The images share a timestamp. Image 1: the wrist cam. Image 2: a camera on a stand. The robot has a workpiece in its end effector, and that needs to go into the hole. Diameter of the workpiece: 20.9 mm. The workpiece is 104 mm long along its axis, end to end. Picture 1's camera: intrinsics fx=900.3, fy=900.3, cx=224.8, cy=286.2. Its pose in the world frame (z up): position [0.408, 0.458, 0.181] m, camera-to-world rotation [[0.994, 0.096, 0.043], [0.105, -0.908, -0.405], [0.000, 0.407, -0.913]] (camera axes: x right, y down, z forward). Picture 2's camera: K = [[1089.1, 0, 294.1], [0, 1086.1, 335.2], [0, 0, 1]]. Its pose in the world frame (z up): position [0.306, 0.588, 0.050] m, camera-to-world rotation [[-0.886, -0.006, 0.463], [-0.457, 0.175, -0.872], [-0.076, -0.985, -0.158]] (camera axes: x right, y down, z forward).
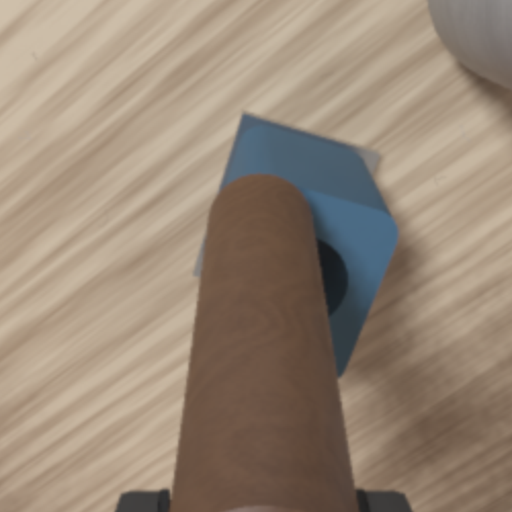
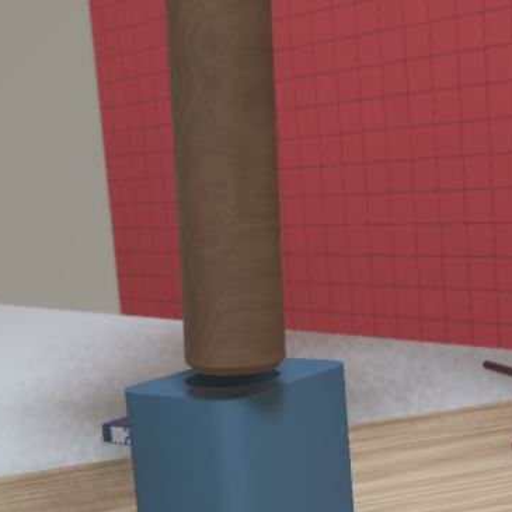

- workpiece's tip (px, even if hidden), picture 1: (260, 219)
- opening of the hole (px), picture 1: (298, 282)
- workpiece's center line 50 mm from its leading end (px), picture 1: (261, 337)
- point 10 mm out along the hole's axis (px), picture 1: (301, 301)
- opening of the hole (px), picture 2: (232, 377)
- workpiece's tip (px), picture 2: (235, 367)
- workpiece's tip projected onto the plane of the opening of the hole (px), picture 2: (238, 393)
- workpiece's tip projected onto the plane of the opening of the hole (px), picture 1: (259, 210)
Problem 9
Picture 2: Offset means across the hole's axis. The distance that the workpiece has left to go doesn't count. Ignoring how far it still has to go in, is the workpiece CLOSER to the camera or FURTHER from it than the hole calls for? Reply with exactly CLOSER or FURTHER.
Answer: CLOSER
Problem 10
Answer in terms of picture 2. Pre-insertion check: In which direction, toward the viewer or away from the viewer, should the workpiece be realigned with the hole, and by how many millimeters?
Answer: Away from the viewer, 18.4 mm
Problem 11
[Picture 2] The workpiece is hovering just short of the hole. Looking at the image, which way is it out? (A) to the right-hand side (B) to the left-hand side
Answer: A
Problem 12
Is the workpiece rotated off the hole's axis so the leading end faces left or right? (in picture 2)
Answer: left
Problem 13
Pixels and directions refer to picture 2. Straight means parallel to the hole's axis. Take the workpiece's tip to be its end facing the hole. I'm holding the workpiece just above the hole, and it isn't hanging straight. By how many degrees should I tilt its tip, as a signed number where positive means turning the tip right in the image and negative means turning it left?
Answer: 2°
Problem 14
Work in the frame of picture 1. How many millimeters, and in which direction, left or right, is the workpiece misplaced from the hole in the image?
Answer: 6.0 mm, left
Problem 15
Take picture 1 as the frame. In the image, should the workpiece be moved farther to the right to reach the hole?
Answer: Yes
